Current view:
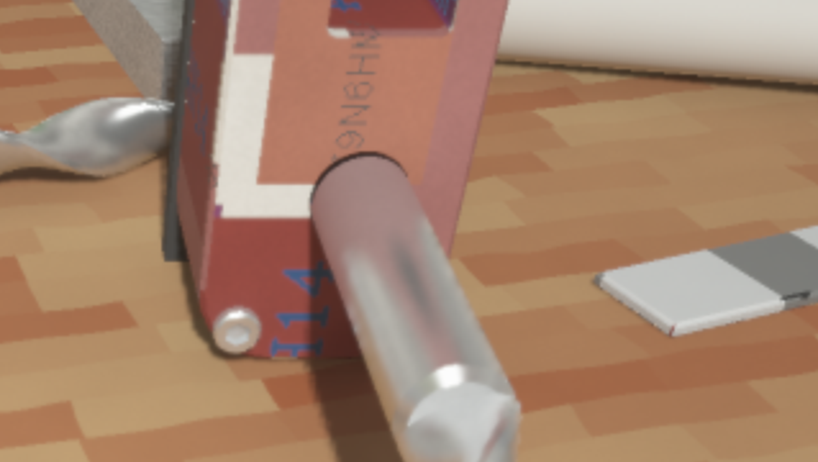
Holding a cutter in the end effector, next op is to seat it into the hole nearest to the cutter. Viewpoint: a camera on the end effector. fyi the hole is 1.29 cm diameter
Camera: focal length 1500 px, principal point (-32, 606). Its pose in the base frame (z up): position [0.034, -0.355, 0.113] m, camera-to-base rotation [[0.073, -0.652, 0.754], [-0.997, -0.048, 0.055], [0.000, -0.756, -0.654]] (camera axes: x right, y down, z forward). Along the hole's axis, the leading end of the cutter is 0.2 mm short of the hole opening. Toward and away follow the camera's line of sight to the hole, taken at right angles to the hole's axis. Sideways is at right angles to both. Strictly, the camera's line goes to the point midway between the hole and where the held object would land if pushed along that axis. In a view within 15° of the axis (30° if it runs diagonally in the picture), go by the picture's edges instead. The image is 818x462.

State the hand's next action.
It's lined up and straight, so guide it straight in.

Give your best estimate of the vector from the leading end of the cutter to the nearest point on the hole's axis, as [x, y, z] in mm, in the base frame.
[0.0, 0.0, 0.0]

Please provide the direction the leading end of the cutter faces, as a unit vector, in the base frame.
[1.00, 0.07, 0.00]

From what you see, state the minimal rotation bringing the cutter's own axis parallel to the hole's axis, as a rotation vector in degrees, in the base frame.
[0, 0, 0]
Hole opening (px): (359, 198)
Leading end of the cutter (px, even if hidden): (359, 198)
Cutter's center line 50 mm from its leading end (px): (452, 414)
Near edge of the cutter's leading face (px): (345, 167)
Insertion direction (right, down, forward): [0.00, -0.65, 0.76]
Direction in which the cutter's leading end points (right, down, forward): [0.00, -0.65, 0.76]
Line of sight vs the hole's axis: 29 degrees
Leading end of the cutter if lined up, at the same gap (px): (359, 199)
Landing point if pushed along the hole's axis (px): (359, 198)
